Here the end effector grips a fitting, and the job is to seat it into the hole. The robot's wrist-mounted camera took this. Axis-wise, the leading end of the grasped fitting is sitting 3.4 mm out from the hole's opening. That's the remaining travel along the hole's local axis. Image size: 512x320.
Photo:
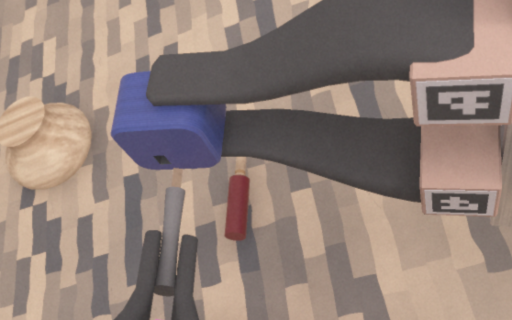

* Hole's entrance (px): (162, 159)
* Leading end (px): (177, 171)
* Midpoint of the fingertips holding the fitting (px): (170, 245)
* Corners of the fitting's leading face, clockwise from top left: (173, 167), (182, 168), (181, 175), (172, 174)
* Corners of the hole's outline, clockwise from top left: (153, 156), (163, 155), (170, 163), (160, 164)
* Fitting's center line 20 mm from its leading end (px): (169, 247)
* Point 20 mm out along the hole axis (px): (151, 234)
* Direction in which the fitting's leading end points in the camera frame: [0.10, -0.90, 0.42]
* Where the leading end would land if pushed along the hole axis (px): (179, 159)
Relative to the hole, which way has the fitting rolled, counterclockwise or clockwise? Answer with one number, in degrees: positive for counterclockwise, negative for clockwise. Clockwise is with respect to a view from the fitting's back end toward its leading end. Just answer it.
-23.4
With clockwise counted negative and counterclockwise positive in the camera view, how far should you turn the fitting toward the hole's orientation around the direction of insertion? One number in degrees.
+23.4°
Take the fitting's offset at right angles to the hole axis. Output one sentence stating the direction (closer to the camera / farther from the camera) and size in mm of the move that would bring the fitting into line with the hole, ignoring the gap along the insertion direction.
Move it 1.7 mm farther from the camera.
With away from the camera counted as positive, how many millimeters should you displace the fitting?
1.7 mm
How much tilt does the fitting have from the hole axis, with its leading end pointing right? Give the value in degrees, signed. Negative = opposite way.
-1.3
